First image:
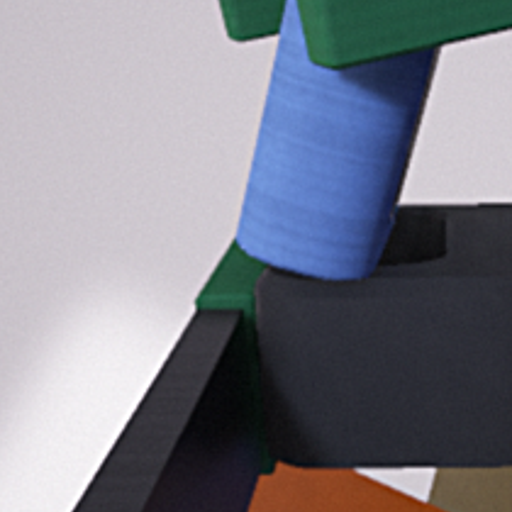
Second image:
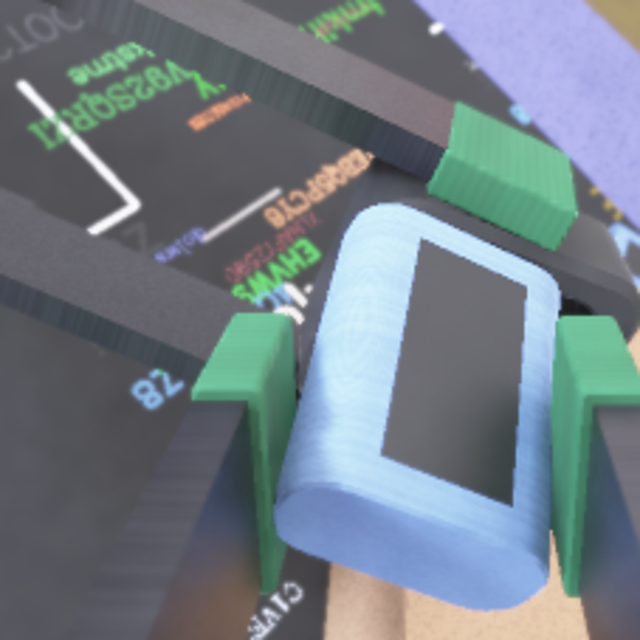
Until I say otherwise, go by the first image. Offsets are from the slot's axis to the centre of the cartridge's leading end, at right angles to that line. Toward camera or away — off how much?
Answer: 9.5 mm toward the camera.

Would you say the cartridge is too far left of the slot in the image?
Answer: Yes

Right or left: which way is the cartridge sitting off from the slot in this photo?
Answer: left

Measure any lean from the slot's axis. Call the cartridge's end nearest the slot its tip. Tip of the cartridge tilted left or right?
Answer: Left

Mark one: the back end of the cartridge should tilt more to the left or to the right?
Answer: left

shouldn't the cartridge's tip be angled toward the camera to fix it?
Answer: yes

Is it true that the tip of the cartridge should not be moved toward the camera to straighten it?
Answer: No

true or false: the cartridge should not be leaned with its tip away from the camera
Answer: true
